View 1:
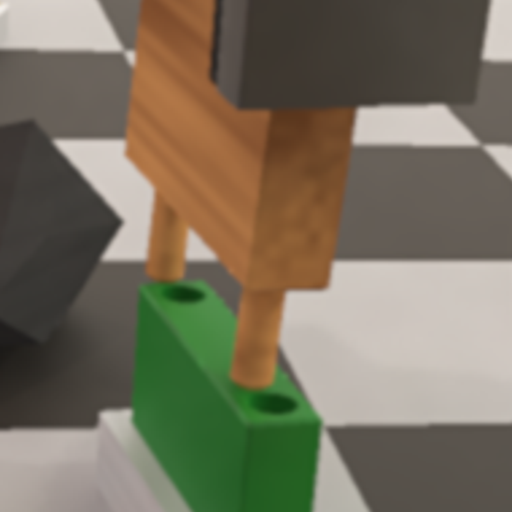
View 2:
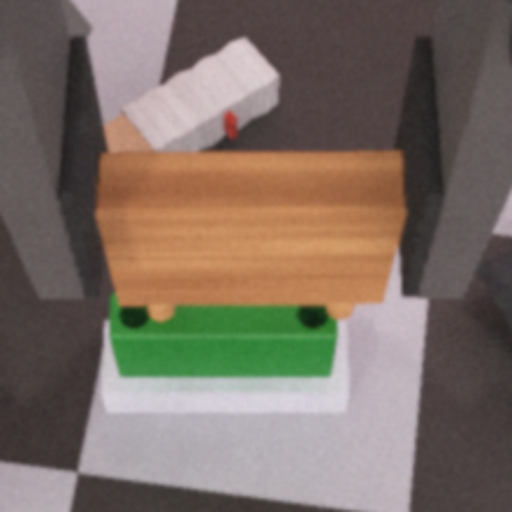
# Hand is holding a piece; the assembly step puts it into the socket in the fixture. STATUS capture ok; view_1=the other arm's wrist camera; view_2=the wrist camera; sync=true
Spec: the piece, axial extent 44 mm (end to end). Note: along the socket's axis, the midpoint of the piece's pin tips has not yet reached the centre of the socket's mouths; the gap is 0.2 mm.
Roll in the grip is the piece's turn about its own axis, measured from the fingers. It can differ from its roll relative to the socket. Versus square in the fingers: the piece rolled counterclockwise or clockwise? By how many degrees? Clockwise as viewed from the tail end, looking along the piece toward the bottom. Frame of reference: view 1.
0°
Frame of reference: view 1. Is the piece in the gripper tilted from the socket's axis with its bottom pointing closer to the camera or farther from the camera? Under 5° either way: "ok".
ok
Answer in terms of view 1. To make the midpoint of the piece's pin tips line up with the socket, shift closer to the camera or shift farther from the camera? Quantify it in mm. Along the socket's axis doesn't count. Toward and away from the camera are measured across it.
Closer, 3.9 mm
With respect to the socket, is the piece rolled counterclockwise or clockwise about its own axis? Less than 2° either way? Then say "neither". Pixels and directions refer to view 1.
neither
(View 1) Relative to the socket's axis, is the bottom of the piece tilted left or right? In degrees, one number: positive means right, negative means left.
-3
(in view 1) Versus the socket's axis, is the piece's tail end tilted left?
No
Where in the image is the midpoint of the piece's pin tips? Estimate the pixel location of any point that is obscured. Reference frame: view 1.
(204, 328)
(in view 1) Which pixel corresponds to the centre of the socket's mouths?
(225, 346)
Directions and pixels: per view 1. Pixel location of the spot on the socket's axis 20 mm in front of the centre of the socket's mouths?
(240, 163)
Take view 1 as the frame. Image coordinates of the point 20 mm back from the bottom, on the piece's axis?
(228, 147)
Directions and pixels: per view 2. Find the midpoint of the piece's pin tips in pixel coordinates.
(250, 309)
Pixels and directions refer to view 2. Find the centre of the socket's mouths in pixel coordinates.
(223, 314)
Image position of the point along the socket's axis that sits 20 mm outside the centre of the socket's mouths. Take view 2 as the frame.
(220, 256)
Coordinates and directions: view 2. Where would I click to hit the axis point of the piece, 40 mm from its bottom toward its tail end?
(250, 194)
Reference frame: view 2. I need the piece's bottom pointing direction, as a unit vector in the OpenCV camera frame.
[0.00, 0.37, 0.93]
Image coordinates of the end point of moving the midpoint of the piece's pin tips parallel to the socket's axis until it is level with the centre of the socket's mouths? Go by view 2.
(250, 309)
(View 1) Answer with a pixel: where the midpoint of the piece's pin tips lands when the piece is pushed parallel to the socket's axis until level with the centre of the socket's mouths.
(204, 330)
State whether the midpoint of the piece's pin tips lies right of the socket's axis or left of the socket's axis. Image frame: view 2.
Right
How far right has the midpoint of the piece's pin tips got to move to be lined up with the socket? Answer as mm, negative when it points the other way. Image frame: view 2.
-4.5
